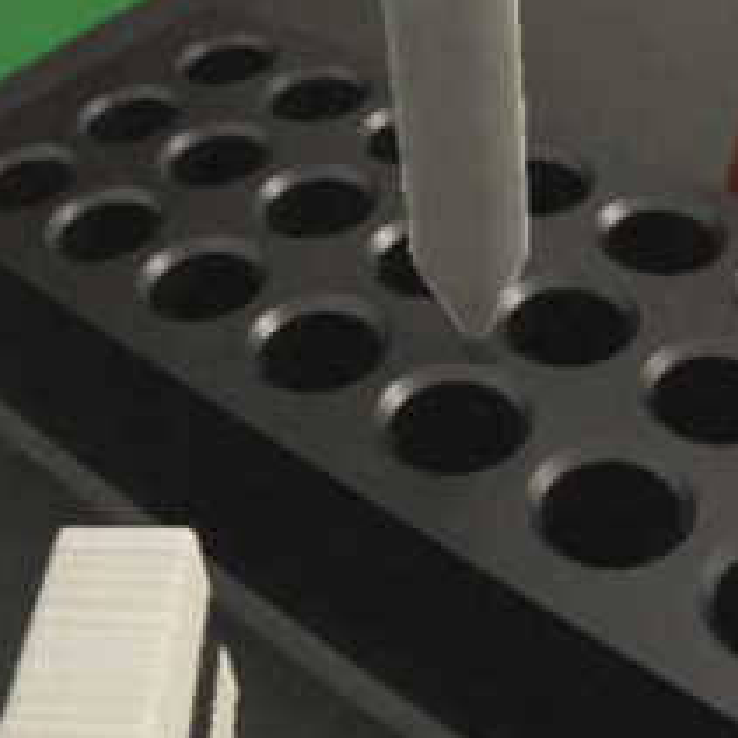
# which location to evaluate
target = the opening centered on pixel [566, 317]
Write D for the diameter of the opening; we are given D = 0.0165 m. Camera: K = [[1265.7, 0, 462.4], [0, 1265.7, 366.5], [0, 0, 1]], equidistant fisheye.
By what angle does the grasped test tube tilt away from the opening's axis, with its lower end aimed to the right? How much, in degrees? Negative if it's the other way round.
1.2
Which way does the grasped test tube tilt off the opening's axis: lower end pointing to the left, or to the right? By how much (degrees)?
right, 1.2°
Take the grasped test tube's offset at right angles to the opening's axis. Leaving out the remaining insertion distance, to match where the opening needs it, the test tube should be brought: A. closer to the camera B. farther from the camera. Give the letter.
B
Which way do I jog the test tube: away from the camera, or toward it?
away
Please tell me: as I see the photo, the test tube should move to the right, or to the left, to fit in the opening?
To the right
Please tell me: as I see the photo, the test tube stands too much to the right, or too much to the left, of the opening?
Too much to the left
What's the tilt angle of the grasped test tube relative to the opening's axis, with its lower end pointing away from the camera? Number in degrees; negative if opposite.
0.4
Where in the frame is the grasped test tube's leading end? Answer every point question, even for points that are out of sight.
(476, 330)
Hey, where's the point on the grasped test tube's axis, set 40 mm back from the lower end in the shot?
(455, 59)
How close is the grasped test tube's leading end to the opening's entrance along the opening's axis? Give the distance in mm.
2.1 mm
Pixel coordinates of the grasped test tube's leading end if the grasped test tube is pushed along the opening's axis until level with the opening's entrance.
(477, 343)
